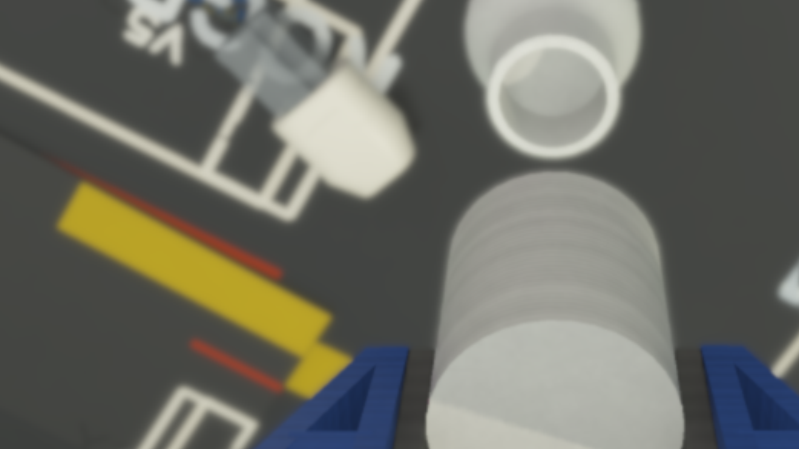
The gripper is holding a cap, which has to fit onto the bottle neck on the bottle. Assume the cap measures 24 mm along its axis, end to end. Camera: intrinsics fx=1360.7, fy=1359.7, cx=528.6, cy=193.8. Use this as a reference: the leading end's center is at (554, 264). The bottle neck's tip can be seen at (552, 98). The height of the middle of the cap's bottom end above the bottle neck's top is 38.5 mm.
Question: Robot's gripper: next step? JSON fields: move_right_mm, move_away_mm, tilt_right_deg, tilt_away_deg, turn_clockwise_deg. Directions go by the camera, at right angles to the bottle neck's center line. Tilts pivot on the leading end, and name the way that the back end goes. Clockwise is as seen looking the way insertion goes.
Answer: {"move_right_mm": 0.0, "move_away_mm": 0.2, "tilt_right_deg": 0, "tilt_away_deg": 0, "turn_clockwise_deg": 0}
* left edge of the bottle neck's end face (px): (486, 99)
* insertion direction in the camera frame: [0.01, -0.45, 0.89]
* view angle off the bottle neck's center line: 22 degrees
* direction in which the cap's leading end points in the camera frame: [0.01, -0.45, 0.89]
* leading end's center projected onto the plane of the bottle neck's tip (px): (552, 96)
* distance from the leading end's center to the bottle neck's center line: 0.2 mm
